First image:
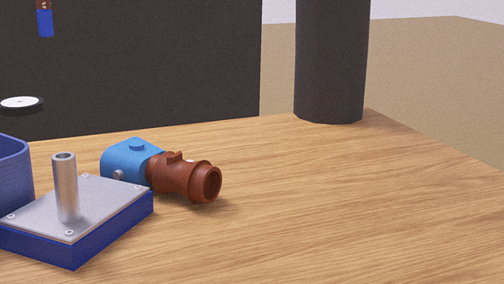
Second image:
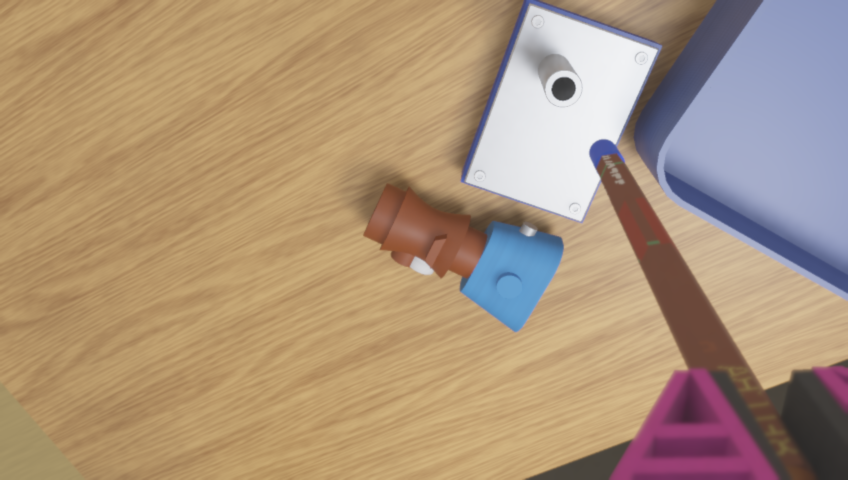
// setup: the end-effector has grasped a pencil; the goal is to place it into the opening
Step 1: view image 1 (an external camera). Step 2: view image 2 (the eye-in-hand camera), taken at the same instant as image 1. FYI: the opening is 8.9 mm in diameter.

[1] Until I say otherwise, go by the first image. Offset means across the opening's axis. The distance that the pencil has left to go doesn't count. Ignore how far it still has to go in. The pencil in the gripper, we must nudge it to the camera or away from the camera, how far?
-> To the camera, 5.7 mm.

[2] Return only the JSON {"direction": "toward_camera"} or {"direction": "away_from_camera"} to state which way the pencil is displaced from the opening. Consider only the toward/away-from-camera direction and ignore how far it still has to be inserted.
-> {"direction": "away_from_camera"}

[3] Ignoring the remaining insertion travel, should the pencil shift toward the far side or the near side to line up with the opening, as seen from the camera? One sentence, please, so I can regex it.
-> It should shift toward the near side.

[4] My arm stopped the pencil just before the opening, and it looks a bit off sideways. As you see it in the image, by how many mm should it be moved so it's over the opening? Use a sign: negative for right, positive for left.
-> -2.2 mm

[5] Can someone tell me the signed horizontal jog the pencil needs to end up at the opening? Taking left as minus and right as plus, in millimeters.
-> +2.2 mm

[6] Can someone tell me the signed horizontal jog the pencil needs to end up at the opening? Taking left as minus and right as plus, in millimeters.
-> +2.2 mm
